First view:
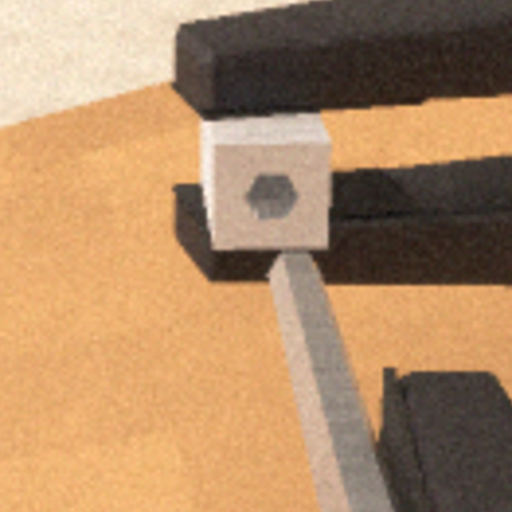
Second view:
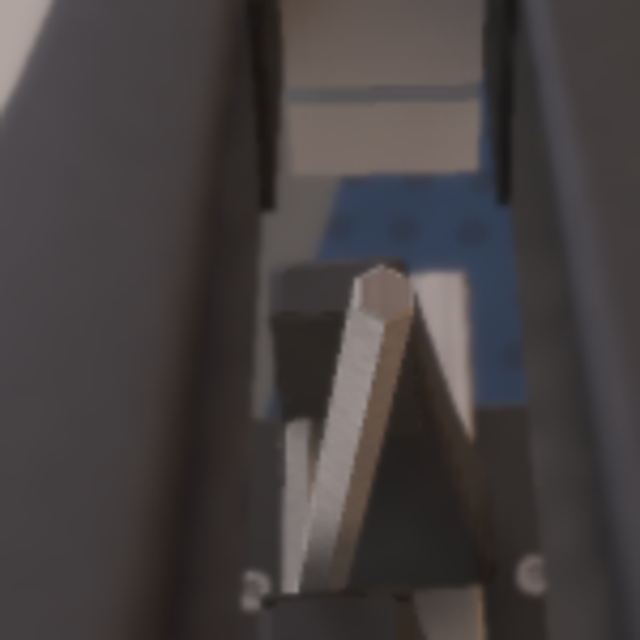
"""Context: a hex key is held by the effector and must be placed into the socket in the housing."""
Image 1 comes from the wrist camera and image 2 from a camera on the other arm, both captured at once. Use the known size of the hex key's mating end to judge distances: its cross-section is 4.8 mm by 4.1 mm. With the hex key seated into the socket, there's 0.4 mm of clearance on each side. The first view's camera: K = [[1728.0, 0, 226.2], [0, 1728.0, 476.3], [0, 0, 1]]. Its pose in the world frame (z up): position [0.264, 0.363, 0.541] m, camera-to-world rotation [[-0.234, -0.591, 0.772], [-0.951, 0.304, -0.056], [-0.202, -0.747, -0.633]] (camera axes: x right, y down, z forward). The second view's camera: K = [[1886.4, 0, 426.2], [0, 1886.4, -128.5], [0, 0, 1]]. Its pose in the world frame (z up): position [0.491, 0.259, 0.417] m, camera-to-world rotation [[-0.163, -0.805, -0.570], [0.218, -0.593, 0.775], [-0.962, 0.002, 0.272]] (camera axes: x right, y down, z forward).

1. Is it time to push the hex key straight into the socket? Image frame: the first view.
No. Tilt the hex key's rear end 8° away from the camera, pivoting on its tip. Then push it straight in.
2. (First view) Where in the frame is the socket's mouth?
(271, 196)
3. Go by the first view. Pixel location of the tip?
(294, 274)
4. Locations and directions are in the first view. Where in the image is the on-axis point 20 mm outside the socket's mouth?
(292, 268)
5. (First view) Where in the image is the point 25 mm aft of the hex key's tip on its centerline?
(316, 353)
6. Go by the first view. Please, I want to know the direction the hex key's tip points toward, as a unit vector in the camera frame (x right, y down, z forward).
[-0.03, -0.35, 0.94]
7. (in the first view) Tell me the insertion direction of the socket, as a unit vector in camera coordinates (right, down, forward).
[-0.07, -0.47, 0.88]
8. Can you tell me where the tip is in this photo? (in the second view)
(384, 292)
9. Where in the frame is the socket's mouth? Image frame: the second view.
(384, 95)
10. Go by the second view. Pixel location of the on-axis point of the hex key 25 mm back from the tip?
(348, 455)
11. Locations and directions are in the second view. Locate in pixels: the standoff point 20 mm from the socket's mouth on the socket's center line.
(387, 276)
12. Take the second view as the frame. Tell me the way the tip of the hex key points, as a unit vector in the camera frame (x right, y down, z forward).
[0.13, -0.68, -0.72]
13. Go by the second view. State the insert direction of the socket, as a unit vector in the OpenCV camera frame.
[0.00, -0.71, -0.70]
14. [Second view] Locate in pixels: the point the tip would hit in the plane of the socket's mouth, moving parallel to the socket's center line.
(380, 96)
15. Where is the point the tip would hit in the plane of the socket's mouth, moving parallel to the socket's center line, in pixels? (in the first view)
(271, 194)
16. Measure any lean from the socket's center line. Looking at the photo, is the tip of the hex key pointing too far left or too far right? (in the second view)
It's pointing too far right.
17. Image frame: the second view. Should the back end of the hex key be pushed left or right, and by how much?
Right, 7°
